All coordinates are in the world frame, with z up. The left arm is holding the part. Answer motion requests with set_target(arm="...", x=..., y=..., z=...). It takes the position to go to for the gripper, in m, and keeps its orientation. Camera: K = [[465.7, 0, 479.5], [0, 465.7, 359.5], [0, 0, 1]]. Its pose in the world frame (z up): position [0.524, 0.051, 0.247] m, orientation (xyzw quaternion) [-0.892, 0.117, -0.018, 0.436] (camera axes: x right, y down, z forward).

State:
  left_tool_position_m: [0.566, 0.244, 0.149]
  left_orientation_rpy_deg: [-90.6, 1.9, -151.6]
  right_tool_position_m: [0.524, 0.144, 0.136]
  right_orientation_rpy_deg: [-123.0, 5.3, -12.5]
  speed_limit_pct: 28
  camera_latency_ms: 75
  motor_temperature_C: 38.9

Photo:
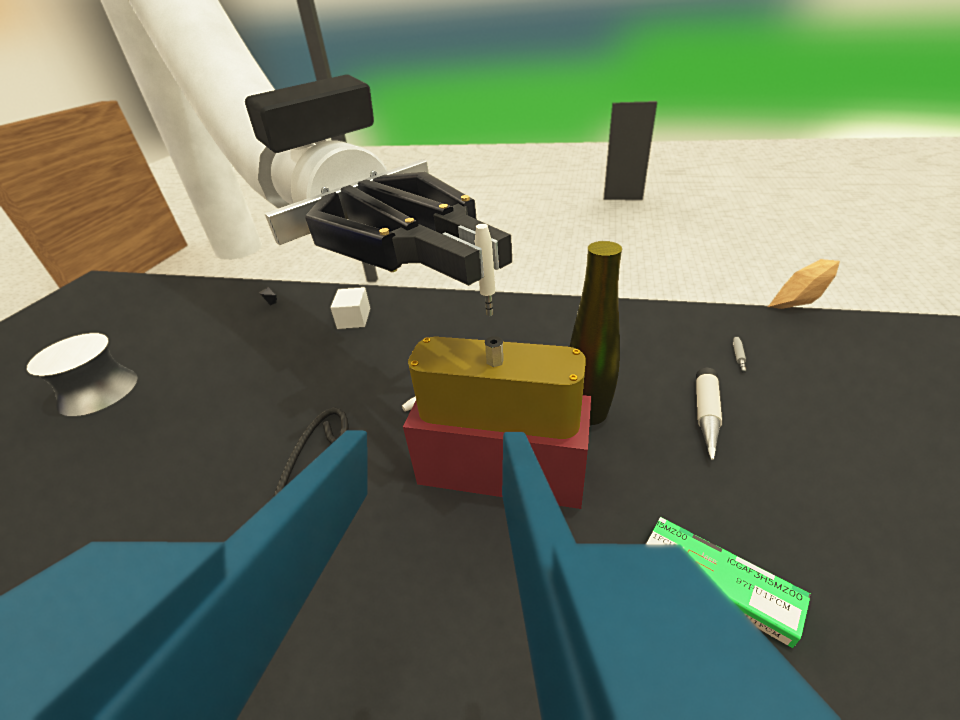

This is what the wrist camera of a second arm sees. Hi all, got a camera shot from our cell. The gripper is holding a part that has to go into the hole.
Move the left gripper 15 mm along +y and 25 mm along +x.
set_target(arm="left", x=0.591, y=0.259, z=0.149)
